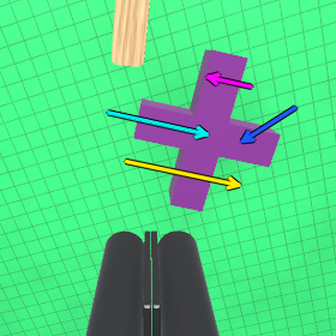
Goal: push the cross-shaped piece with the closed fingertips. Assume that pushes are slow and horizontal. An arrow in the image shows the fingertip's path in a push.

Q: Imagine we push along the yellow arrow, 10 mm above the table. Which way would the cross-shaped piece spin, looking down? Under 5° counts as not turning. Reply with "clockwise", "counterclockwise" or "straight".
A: counterclockwise

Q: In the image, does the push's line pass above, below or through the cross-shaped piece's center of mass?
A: Below it

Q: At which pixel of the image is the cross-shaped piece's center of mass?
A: (203, 132)

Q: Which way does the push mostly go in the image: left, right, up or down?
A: right

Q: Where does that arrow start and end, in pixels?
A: From (126, 161) to (238, 185)
